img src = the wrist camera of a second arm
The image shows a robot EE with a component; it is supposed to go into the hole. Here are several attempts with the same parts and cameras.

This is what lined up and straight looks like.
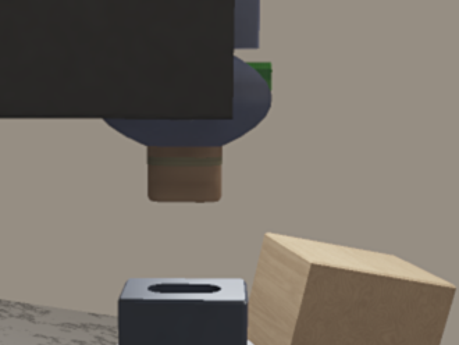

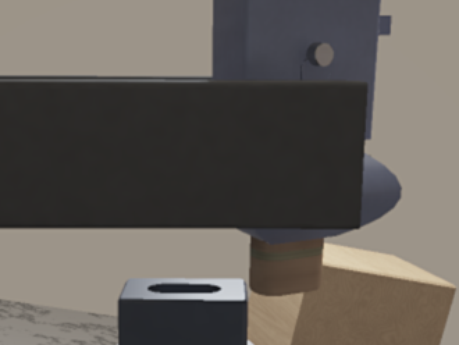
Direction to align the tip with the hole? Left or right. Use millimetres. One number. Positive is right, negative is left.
-11.7
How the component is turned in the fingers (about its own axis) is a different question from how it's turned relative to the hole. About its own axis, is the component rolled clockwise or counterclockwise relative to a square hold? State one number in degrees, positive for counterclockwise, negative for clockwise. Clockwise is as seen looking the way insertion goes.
29.1
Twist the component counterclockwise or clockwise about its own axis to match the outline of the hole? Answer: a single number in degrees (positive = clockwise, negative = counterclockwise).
29.1
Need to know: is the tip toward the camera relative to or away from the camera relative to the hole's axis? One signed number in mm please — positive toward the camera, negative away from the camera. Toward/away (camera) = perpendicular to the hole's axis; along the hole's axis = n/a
3.8
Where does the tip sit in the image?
(285, 287)

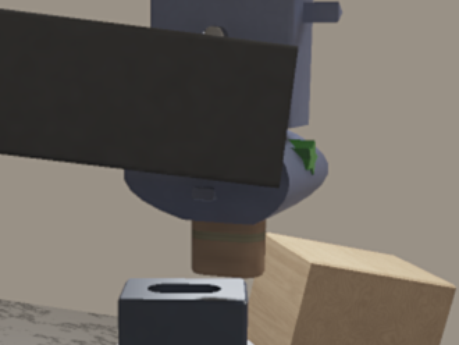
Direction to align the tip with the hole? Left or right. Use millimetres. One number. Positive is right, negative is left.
-5.1
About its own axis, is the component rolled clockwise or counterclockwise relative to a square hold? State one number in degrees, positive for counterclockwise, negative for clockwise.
-21.5
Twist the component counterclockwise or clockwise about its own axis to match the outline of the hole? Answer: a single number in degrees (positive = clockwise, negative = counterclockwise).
-21.2
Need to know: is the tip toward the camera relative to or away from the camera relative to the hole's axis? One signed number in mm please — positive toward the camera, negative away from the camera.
2.3
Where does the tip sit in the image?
(227, 272)

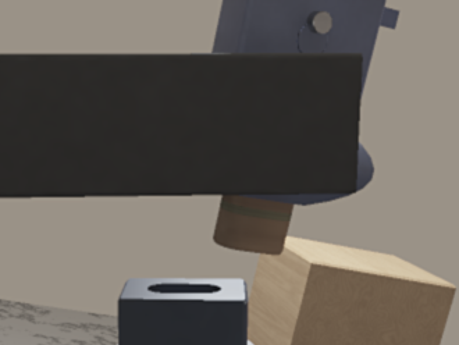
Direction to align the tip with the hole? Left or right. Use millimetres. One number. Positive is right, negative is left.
-7.4
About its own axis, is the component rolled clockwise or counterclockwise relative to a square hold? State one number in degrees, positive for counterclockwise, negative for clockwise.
18.9
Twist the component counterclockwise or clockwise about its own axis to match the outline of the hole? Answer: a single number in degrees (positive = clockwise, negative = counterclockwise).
23.5
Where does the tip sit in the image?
(247, 247)
